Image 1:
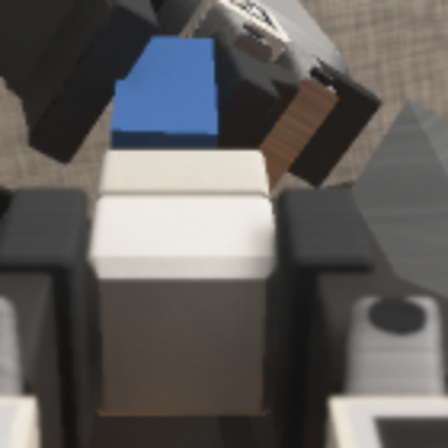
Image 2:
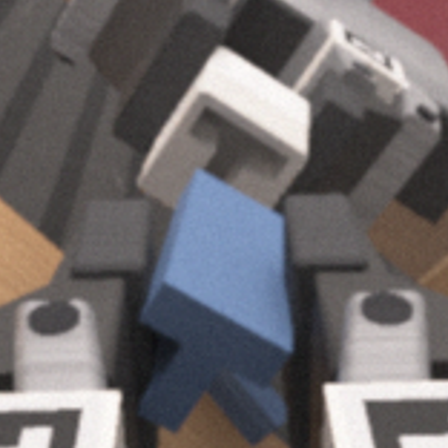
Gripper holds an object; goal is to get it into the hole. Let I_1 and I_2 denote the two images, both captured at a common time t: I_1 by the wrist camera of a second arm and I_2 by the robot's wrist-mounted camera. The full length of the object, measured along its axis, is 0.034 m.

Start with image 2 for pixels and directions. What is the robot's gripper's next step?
Swing the object's rear end 3° away from the viewer, pivoting on its leading end. Turn it 2° clockwise, as seen from its rear end. Shift the object 1.8 mm to the left and 3.2 mm toward the viewer. Then slide it straight in.
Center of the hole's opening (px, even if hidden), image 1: (182, 219)
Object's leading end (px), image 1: (162, 179)
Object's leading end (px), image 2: (217, 238)
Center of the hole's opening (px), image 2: (221, 171)
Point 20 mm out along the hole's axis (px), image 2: (206, 227)
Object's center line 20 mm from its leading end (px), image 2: (204, 307)
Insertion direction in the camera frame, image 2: [0.09, -0.34, 0.93]
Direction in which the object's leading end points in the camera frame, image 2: [0.07, -0.31, 0.95]
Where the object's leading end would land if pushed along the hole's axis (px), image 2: (228, 193)
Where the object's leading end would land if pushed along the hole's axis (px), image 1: (160, 237)

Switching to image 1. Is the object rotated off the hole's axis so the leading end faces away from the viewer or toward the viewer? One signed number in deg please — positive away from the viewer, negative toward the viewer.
3

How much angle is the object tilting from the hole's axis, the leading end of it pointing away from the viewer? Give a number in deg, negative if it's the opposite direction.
3
